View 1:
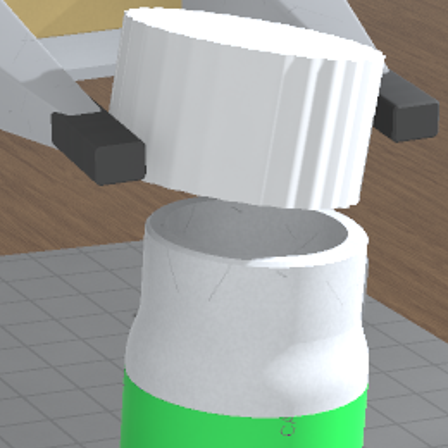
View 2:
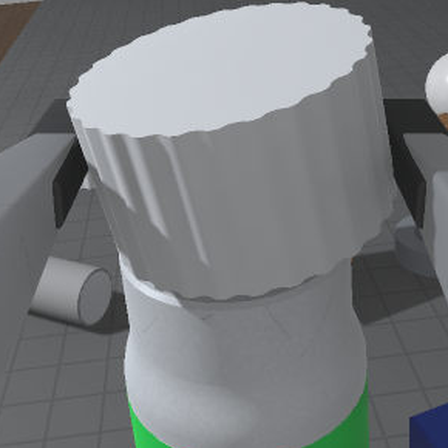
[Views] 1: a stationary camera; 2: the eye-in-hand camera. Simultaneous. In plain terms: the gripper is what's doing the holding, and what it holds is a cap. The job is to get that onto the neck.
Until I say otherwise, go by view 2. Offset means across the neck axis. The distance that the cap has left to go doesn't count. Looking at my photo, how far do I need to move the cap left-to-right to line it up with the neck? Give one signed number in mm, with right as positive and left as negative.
-4.2 mm
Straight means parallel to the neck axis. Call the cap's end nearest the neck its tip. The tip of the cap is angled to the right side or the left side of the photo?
It is angled to the right side.
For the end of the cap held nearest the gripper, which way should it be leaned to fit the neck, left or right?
right
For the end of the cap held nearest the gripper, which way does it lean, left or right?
left
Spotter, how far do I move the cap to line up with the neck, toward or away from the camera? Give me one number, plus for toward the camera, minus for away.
-4.3 mm
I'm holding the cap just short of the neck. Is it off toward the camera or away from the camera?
It's off toward the camera.
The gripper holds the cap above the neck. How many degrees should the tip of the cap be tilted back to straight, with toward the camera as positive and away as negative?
+4°
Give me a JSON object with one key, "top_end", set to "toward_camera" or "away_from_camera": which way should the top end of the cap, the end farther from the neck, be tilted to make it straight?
{"top_end": "away_from_camera"}
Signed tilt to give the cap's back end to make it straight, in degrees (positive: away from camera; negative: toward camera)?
+4°
